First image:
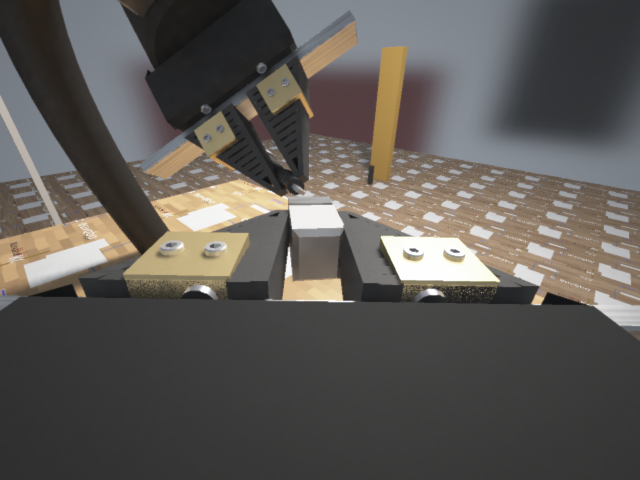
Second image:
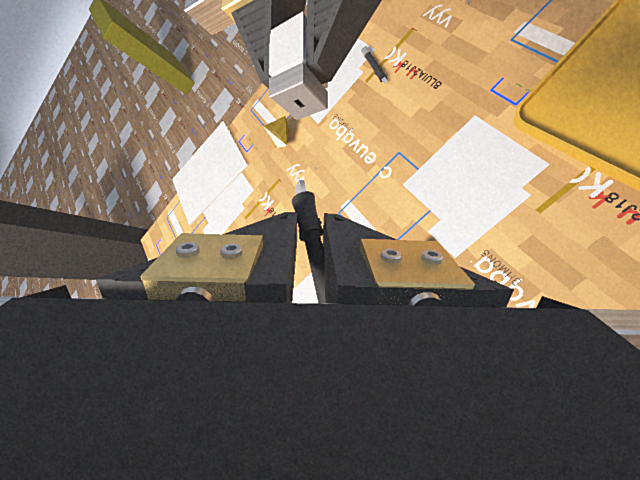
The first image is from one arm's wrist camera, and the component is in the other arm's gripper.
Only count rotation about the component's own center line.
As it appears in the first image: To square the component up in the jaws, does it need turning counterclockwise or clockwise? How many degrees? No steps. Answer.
Clockwise, 22°

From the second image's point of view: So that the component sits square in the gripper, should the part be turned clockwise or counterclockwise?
Counterclockwise

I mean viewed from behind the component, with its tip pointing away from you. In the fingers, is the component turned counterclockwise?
No

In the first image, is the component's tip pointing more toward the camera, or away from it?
Toward

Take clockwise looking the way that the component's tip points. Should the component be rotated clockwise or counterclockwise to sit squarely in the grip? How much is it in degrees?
Counterclockwise, 22°
